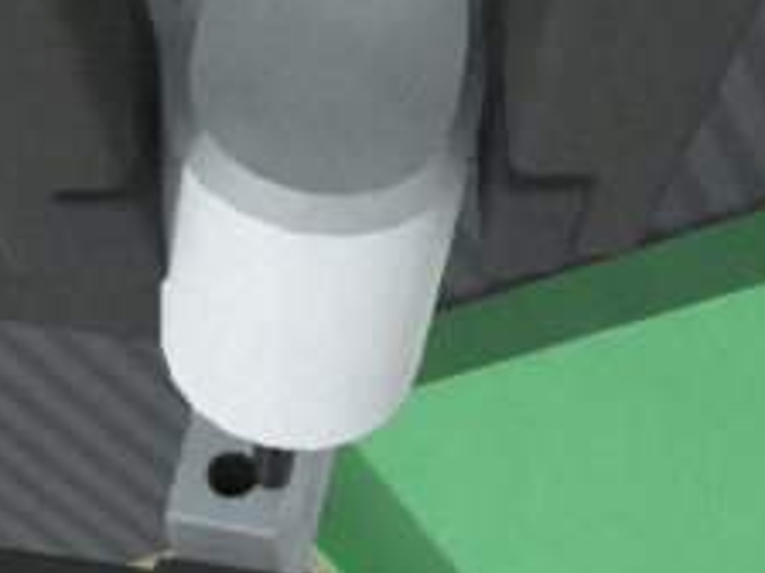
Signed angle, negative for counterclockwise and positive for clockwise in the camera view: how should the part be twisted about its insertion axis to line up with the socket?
2°

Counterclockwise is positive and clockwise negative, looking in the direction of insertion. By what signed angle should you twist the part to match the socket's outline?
-2°

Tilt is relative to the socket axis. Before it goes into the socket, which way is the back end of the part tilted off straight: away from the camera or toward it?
The back end is tilted 2° away from the camera.

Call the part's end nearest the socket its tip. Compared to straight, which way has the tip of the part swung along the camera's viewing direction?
Toward the camera

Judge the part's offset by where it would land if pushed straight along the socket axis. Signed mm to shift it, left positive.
3.9 mm

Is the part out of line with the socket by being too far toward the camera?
Yes

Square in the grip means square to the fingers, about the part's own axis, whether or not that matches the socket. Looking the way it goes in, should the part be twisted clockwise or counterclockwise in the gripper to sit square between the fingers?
It should be twisted counterclockwise in the gripper.

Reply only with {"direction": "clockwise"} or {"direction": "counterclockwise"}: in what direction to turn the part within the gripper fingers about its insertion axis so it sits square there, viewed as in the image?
{"direction": "counterclockwise"}

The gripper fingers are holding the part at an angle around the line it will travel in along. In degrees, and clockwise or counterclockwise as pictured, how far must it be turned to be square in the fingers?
11 degrees, counterclockwise

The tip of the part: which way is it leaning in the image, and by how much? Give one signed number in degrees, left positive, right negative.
6°

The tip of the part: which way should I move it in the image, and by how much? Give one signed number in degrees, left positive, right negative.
-6°
